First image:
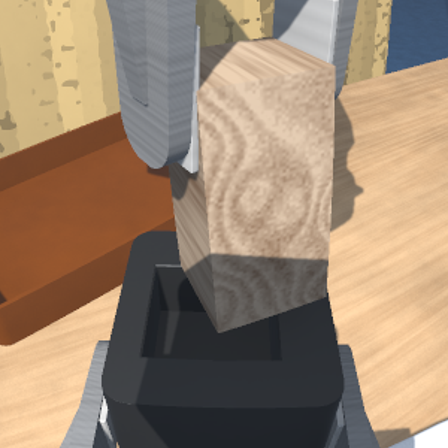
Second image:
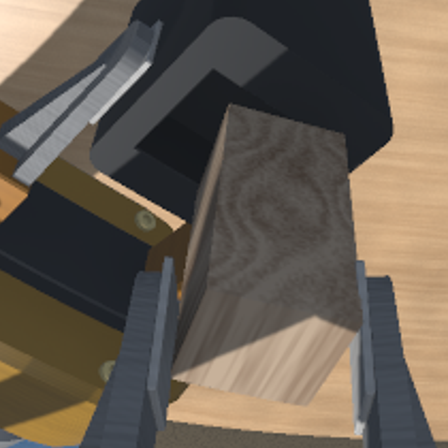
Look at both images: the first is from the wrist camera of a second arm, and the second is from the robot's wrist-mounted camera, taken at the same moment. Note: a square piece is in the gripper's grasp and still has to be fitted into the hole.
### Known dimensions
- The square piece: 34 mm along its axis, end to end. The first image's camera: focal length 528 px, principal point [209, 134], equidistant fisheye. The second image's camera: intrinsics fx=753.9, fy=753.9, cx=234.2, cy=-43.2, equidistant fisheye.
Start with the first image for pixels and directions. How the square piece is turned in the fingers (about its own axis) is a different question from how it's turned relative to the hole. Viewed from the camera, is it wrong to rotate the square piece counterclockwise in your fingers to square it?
No
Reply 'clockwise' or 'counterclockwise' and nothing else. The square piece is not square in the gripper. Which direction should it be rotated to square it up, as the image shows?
counterclockwise
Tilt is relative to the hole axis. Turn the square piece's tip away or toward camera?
away
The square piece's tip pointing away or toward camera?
toward
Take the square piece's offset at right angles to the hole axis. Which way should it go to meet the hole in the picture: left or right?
Left
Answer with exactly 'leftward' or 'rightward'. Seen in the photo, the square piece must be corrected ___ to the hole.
leftward
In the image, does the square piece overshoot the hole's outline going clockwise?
No.
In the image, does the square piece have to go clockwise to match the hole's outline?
Yes.
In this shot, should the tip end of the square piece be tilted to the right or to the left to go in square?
It should be tilted to the left.
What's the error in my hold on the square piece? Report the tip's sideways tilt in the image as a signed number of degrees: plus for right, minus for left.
4°
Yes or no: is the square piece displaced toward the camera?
No
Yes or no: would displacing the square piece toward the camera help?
Yes
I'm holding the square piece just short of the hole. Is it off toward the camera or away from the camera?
It's off away from the camera.
